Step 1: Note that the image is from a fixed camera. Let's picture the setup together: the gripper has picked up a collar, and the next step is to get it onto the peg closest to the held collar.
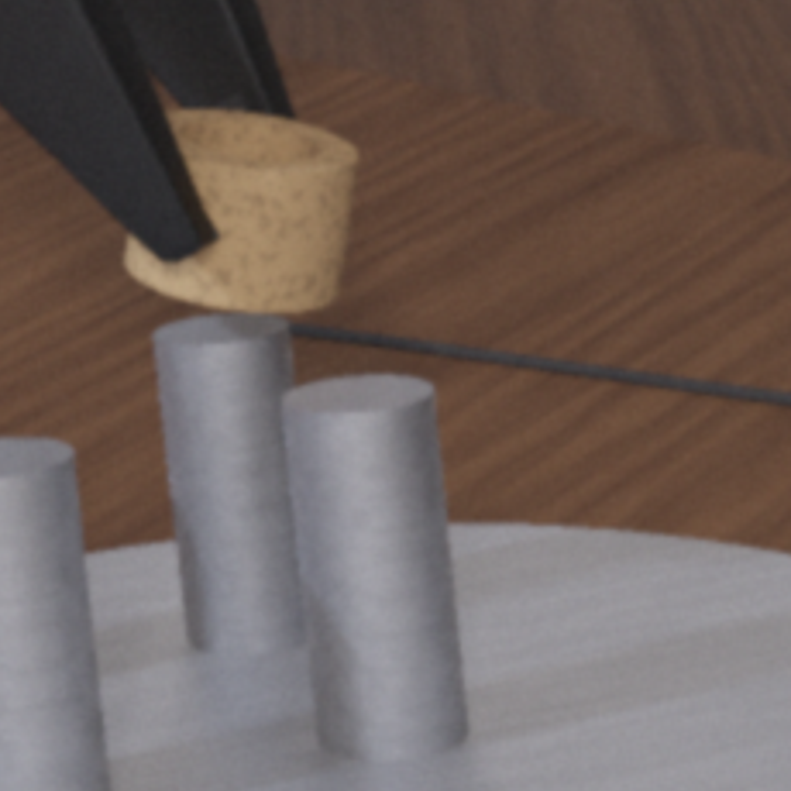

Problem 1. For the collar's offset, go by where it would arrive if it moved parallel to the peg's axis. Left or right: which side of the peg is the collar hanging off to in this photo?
right
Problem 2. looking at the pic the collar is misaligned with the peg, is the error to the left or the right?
to the right
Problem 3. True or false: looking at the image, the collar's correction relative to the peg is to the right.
False
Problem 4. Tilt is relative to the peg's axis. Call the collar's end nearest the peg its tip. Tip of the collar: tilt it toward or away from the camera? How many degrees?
Toward, 6°
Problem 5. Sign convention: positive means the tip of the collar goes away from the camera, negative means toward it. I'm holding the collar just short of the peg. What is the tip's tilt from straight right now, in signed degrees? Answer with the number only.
6
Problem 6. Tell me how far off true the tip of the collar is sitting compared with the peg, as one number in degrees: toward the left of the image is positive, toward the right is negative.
13°
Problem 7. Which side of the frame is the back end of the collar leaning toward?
Right
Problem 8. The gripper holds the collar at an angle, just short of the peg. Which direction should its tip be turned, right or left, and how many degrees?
Right, 13 degrees
